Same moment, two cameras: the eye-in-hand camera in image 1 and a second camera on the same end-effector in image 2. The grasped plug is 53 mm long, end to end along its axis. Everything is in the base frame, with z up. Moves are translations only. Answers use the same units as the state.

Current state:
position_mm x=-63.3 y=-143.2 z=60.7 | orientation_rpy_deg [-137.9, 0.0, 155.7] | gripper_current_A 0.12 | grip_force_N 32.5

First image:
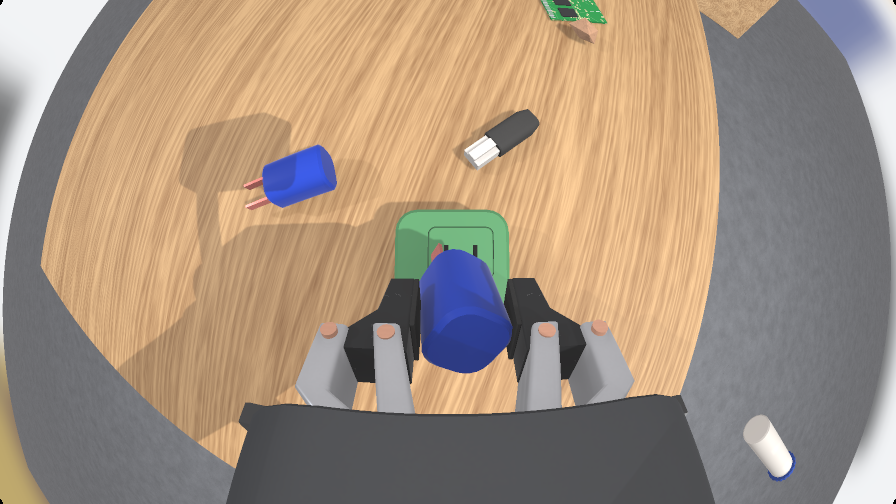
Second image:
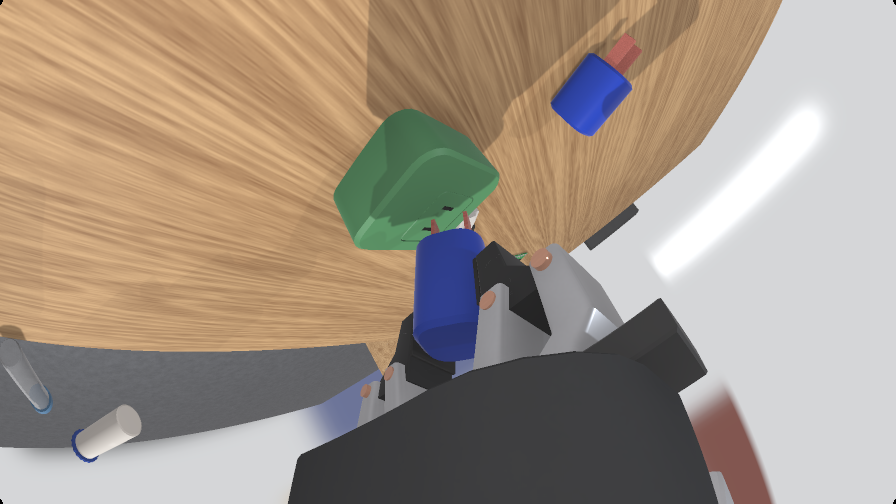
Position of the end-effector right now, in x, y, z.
x=-63.3 y=-143.2 z=60.7
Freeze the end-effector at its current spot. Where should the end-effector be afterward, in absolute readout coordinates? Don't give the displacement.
x=-63.3 y=-143.2 z=60.7
